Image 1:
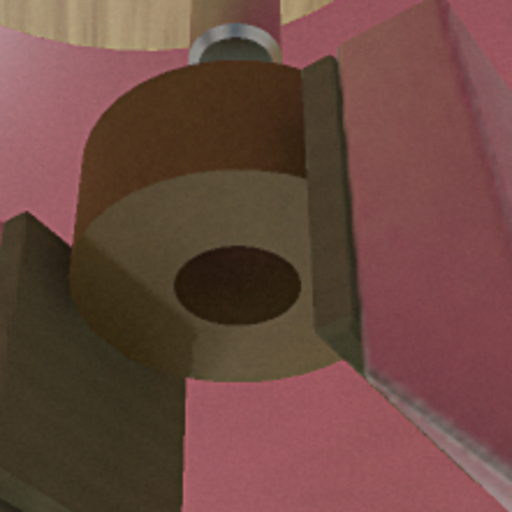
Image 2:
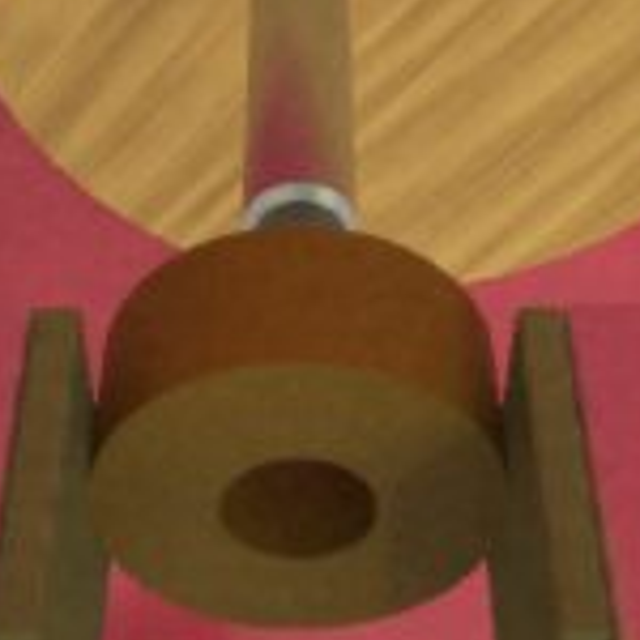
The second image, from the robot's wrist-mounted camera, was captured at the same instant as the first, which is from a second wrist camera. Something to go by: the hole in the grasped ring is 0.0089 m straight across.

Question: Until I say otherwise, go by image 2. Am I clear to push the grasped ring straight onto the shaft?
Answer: Yes. It's lined up and straight, so slide it straight on.
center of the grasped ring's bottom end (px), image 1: (237, 176)
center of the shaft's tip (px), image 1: (235, 66)
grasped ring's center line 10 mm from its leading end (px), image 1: (237, 279)
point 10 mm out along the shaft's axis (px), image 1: (235, 153)
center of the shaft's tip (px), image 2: (299, 237)
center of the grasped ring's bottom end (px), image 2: (298, 371)
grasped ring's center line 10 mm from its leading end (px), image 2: (298, 500)
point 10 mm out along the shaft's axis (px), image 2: (299, 345)
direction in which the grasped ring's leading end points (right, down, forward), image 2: [0.00, -0.76, 0.65]
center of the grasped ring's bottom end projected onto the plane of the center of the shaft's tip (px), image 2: (298, 235)
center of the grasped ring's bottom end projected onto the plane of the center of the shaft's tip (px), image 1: (237, 67)

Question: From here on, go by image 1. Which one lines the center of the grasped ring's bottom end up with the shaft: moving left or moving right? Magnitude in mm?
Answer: 0 mm
